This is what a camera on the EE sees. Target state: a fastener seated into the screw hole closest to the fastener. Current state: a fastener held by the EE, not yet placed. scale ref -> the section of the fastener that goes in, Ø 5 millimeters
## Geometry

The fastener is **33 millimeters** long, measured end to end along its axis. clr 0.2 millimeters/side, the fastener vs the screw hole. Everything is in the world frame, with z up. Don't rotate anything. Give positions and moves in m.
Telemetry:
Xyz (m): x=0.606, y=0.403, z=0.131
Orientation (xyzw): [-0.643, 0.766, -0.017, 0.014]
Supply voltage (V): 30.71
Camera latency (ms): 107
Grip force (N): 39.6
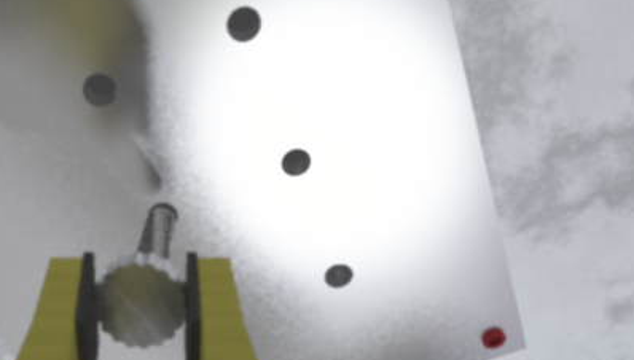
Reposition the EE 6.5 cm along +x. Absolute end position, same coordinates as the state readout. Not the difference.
x=0.671, y=0.403, z=0.131
